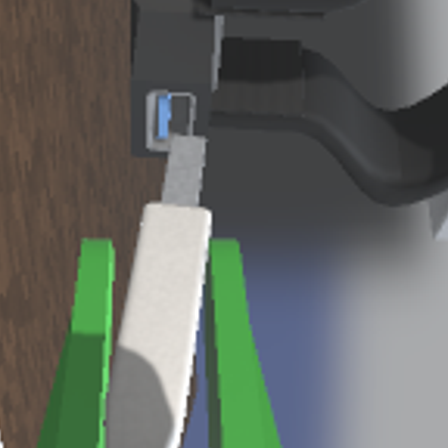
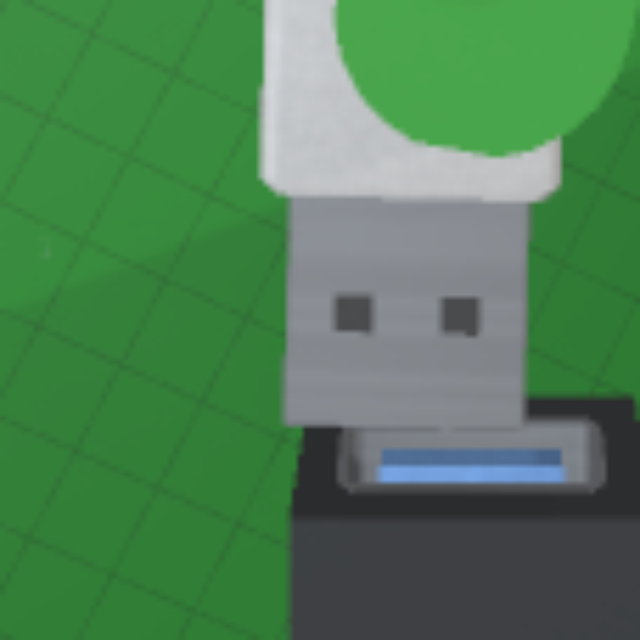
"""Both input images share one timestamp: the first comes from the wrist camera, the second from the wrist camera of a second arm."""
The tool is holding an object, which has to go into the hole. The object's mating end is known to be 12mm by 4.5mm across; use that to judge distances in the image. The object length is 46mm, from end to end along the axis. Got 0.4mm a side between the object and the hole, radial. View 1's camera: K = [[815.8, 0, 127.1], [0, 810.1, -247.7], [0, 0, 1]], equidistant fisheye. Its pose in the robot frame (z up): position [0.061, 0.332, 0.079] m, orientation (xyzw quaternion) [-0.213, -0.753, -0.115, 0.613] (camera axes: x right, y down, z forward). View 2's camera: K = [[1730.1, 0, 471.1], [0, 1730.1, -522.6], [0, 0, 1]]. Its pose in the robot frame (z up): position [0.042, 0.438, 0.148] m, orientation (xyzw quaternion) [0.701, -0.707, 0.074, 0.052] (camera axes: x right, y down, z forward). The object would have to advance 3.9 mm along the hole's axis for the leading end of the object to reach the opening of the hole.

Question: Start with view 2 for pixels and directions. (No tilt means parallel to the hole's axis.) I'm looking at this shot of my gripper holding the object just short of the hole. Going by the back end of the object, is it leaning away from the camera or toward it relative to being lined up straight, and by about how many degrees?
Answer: Away from the camera, 4.0°
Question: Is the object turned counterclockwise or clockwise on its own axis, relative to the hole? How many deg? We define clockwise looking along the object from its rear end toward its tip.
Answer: 0.0°
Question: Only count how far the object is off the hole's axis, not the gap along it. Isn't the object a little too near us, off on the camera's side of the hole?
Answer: Yes
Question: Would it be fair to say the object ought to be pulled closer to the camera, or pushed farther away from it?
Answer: pushed
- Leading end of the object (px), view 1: (187, 160)
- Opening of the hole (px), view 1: (169, 122)
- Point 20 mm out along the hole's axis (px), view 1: (159, 247)
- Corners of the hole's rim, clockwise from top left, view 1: (151, 93), (191, 95), (186, 149), (149, 147)
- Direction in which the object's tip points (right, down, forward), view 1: [0.16, -0.43, 0.89]
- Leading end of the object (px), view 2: (404, 409)
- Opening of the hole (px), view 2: (471, 453)
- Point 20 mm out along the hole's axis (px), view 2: (471, 77)
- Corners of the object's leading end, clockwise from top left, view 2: (291, 384), (521, 390), (524, 435), (282, 428)
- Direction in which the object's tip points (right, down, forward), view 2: [-0.03, 1.00, -0.03]
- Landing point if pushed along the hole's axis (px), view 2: (405, 485)
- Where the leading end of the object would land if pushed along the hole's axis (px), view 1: (188, 137)
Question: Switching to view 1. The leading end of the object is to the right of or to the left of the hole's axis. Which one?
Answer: Right
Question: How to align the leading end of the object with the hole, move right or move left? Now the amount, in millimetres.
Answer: 2.7 mm left
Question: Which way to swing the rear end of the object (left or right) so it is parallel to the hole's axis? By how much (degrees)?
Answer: 4.1° right
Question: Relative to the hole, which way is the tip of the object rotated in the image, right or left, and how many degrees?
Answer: Right, 4.1 degrees
